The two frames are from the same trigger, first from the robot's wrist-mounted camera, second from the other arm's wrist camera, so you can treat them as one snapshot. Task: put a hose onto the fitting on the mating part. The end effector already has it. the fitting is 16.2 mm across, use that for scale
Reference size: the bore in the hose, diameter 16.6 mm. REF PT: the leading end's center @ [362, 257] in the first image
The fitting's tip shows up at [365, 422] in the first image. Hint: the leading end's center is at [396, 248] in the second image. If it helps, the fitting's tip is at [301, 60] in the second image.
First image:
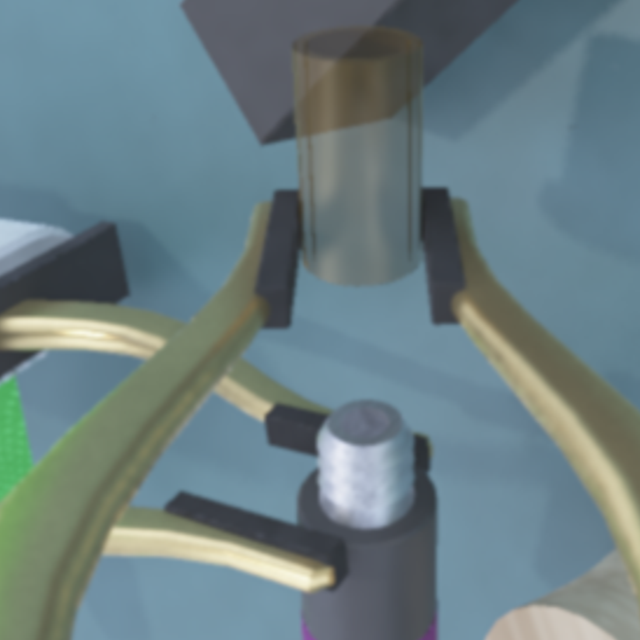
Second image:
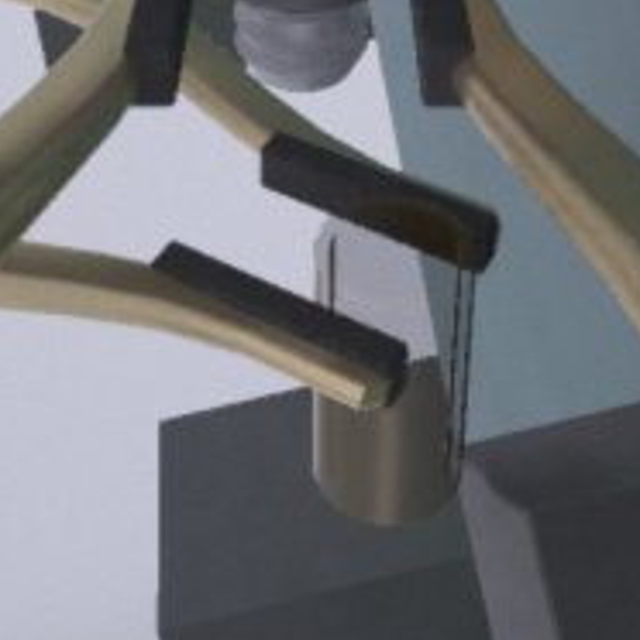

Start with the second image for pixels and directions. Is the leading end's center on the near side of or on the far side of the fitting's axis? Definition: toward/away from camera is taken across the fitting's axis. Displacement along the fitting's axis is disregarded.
near side
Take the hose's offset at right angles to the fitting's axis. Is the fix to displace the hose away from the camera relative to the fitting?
Yes
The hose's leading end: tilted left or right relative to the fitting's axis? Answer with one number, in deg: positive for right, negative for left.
0
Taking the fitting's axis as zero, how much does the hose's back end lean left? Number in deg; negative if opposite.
0
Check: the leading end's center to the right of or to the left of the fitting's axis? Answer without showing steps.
right
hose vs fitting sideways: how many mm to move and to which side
12.0 mm, left
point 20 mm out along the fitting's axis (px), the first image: [362, 317]
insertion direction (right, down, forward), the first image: [0.00, 0.93, 0.36]
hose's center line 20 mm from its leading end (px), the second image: [391, 365]
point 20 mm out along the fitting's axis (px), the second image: [301, 188]
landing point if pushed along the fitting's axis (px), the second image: [402, 97]
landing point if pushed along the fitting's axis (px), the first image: [364, 374]
